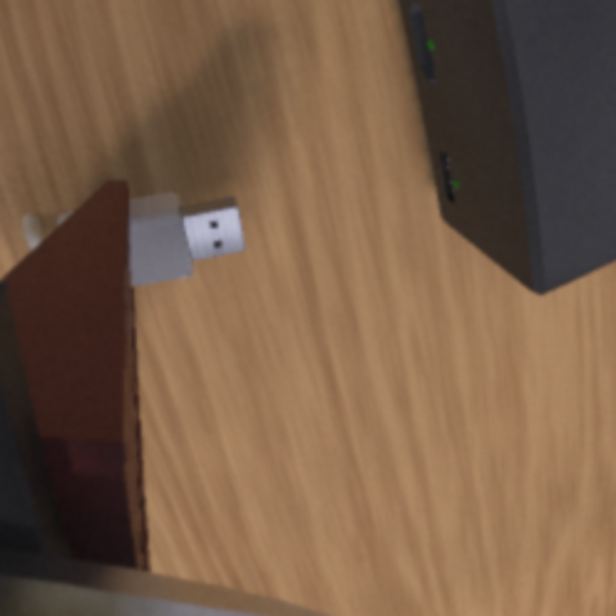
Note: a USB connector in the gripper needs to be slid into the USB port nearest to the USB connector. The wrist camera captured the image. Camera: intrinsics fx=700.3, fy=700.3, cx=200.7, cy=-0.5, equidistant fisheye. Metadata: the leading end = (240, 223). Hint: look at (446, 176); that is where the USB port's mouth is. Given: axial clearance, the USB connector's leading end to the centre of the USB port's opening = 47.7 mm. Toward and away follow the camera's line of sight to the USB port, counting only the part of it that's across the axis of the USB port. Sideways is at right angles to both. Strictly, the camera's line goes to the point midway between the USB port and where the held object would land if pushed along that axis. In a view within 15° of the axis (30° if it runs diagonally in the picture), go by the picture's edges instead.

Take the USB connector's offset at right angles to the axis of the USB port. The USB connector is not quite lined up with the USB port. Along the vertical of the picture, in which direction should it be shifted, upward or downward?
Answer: Downward
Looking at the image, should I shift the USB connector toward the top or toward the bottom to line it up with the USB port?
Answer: Shift it toward the bottom of the image.
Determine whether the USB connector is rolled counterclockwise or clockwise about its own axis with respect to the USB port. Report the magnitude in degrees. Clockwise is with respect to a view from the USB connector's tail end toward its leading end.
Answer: 14 degrees clockwise
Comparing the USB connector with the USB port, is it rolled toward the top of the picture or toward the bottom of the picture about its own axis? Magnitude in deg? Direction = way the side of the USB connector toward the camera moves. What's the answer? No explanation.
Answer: 14 degrees down
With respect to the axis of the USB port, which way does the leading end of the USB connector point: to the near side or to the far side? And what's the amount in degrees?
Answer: 1 degree to the near side
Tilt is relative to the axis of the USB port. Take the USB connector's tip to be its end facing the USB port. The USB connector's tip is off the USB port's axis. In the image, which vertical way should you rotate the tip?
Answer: Up
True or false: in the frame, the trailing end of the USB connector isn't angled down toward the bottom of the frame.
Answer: True
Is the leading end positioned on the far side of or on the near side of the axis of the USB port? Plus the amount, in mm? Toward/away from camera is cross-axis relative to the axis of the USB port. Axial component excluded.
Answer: 1.8 mm to the near side
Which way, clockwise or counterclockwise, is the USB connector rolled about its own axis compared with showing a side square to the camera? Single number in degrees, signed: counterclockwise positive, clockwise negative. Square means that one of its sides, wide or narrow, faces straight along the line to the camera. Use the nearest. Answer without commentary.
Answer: -35
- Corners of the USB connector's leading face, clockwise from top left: (235, 195), (238, 206), (246, 251), (243, 239)
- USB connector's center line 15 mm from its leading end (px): (172, 236)
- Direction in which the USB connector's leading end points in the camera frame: [0.98, -0.19, 0.03]
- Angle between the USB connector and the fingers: 85 degrees
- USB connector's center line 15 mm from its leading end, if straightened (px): (173, 241)
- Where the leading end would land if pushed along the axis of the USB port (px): (444, 160)
